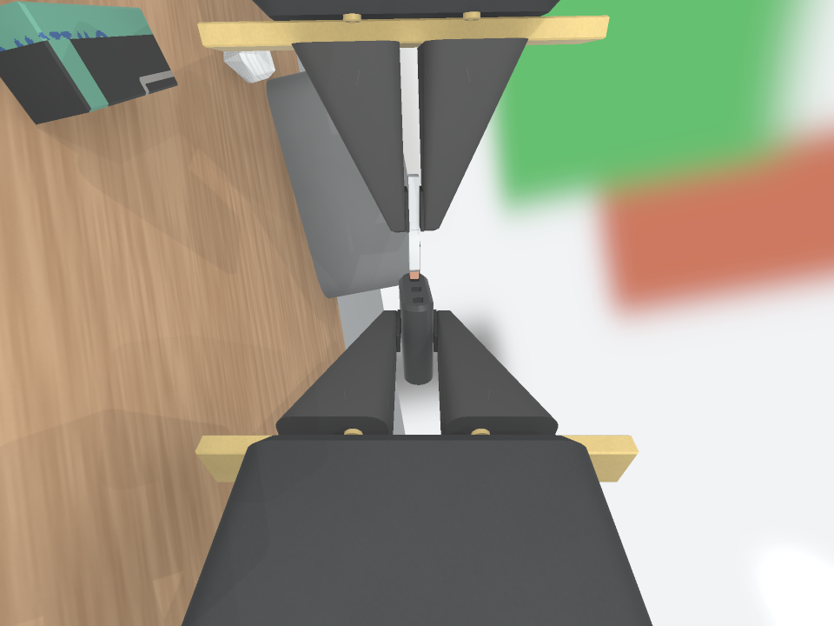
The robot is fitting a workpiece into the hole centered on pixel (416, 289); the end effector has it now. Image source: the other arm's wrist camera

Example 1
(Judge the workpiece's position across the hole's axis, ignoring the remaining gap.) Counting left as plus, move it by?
-0.8 mm
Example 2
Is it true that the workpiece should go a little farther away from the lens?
No
